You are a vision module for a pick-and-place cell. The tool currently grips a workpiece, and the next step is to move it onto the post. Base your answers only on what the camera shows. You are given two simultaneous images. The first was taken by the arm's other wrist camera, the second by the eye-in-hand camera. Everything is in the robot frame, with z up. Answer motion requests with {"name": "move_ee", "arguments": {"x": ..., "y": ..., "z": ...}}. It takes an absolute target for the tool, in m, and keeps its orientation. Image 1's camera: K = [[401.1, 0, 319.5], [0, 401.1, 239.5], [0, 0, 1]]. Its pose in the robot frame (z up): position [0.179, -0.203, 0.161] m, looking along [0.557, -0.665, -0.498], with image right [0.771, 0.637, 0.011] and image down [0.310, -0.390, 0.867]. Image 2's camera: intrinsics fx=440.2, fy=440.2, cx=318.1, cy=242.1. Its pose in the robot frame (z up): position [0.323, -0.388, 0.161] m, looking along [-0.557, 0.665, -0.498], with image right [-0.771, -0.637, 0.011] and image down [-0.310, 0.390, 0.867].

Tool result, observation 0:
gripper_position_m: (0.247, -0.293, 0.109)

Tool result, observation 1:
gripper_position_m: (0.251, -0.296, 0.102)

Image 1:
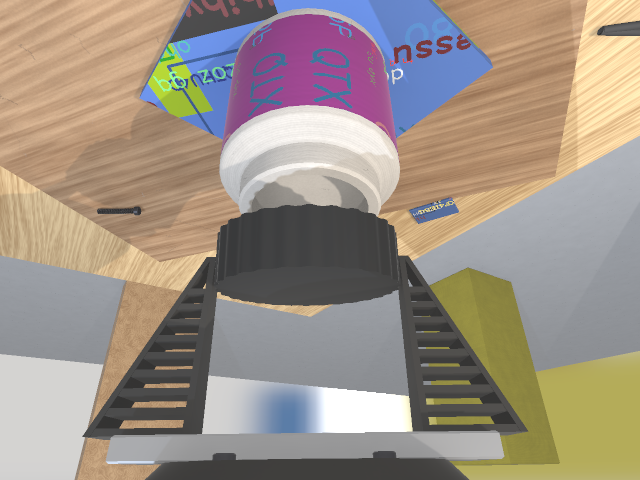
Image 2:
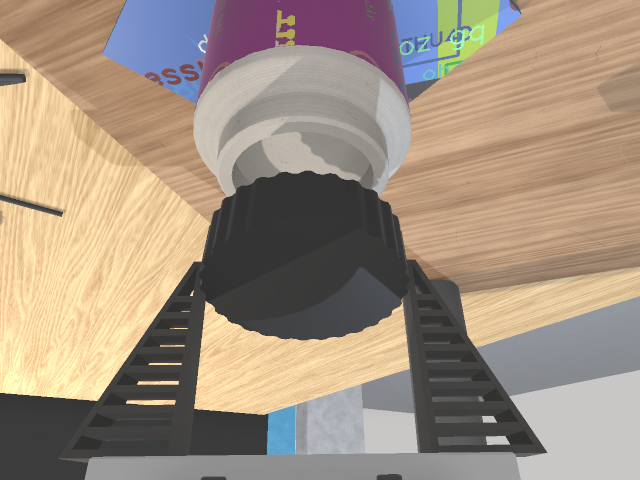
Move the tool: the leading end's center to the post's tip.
{"name": "move_ee", "arguments": {"x": 0.257, "y": -0.302, "z": 0.085}}
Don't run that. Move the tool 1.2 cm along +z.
{"name": "move_ee", "arguments": {"x": 0.251, "y": -0.296, "z": 0.114}}
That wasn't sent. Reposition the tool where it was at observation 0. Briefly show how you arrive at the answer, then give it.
Now at (0.251, -0.296, 0.102)
Move by (-0.004, 0.003, 0.007)
x: 0.251 - 0.004 = 0.247
y: -0.296 + 0.003 = -0.293
z: 0.102 + 0.007 = 0.109
So: {"name": "move_ee", "arguments": {"x": 0.247, "y": -0.293, "z": 0.109}}
